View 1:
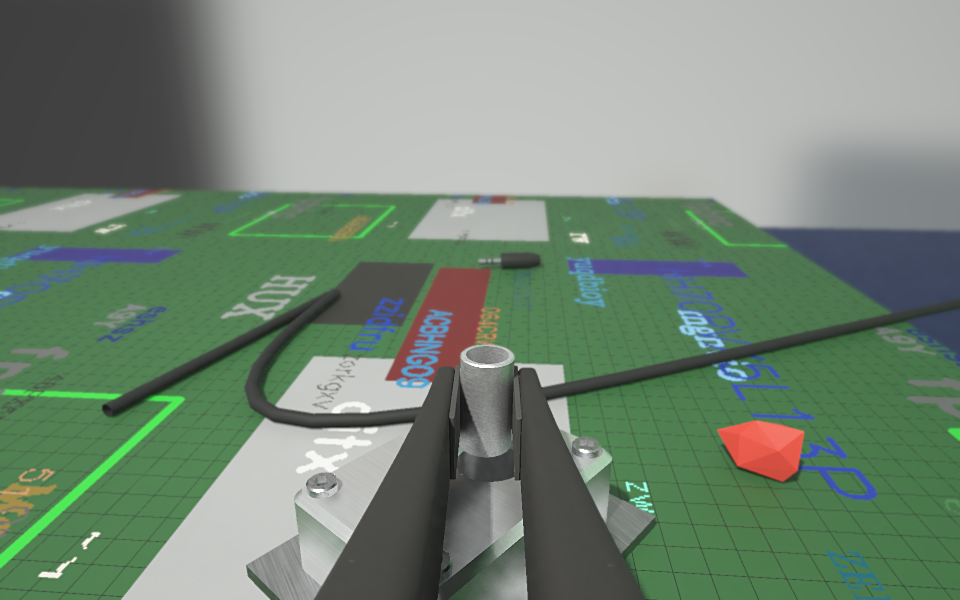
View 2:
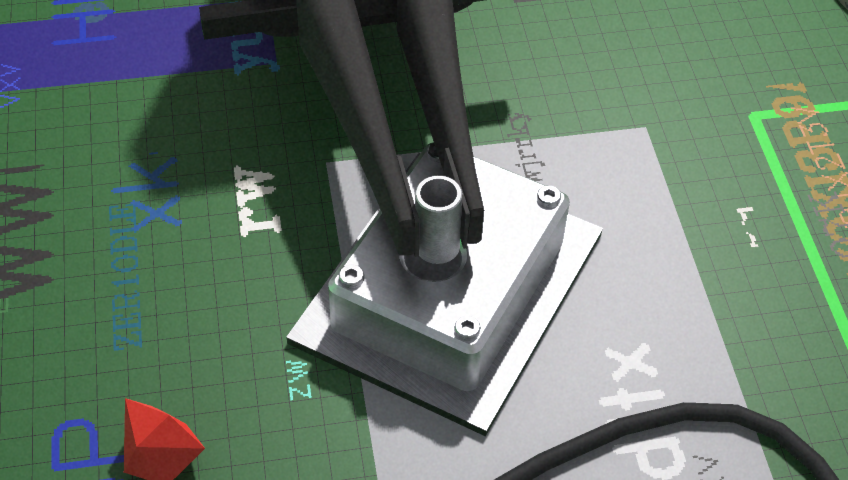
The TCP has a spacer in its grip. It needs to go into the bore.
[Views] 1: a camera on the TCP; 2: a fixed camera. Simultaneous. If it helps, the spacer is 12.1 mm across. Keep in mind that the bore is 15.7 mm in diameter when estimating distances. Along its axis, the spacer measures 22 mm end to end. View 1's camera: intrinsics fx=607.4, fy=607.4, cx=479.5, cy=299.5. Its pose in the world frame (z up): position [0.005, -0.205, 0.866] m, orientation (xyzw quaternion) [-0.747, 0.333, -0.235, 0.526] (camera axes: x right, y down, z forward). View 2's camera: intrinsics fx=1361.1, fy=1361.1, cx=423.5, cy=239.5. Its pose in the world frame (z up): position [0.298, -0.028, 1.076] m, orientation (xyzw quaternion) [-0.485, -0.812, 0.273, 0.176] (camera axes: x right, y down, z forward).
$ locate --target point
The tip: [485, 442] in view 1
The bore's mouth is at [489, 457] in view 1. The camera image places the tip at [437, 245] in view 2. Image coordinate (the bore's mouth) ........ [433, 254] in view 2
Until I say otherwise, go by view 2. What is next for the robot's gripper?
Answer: It's lined up and straight, so push it straight in.

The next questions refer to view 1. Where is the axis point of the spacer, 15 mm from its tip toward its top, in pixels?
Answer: [486, 384]

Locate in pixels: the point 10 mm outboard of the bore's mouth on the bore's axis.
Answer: [489, 420]

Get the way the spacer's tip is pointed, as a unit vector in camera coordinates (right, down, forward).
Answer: [-0.02, 0.94, 0.33]

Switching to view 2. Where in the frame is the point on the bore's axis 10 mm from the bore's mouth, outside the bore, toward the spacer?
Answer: [434, 231]

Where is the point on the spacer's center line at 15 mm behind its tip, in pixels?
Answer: [438, 210]

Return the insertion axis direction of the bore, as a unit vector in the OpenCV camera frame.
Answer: [-0.02, 0.62, 0.79]

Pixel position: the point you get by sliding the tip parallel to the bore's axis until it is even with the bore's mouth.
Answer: [437, 254]

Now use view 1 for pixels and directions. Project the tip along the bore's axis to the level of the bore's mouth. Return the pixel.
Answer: [485, 456]

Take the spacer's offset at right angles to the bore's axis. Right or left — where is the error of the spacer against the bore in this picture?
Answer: Left

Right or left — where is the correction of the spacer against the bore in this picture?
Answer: Right
